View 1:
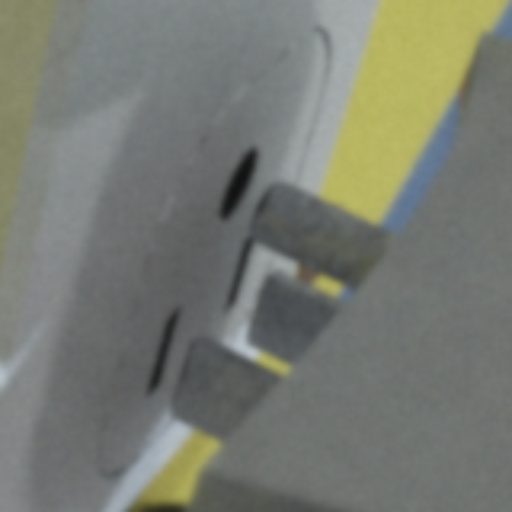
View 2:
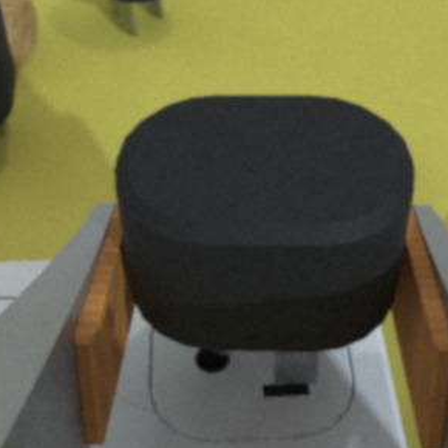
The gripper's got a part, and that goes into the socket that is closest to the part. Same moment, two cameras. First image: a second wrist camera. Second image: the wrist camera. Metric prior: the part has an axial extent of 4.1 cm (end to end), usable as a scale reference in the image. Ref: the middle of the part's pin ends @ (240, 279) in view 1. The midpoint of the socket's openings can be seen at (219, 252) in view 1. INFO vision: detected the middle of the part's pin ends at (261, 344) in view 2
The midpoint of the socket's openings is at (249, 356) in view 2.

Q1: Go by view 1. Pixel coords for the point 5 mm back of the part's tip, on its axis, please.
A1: (302, 309)
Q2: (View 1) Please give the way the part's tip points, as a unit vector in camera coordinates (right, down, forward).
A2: [-0.89, -0.42, 0.21]
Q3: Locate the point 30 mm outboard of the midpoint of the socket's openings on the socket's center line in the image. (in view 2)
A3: (248, 225)
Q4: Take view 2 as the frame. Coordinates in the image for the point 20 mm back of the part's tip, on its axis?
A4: (262, 262)
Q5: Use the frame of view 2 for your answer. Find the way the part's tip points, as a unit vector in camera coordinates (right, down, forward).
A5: [0.04, 0.71, 0.70]
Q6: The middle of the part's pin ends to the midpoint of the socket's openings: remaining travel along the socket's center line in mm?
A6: 1.7 mm
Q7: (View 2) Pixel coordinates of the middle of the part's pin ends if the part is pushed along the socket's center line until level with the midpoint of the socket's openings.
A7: (261, 351)
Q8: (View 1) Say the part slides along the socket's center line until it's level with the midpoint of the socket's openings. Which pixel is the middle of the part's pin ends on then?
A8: (219, 268)
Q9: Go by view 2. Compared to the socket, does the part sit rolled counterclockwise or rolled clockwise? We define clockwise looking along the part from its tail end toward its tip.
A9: Clockwise
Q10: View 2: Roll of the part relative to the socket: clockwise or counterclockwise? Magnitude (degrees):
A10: 5 degrees clockwise
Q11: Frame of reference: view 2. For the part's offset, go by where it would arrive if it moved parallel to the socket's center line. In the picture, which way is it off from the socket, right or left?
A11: right
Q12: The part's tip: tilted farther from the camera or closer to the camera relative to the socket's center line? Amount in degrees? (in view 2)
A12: 1 degree farther
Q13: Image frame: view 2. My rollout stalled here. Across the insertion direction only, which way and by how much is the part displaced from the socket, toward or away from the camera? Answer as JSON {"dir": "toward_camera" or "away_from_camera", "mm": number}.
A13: {"dir": "away_from_camera", "mm": 1.1}
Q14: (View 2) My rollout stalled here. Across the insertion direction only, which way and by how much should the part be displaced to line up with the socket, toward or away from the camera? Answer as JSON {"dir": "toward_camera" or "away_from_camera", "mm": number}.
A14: {"dir": "toward_camera", "mm": 1.1}
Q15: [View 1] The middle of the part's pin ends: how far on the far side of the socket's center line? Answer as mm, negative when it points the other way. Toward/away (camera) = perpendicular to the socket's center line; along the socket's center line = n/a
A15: 1.9
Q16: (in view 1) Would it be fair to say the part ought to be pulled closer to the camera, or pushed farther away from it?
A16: pulled
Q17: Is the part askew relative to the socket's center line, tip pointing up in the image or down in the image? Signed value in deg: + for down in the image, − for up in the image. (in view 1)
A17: -1
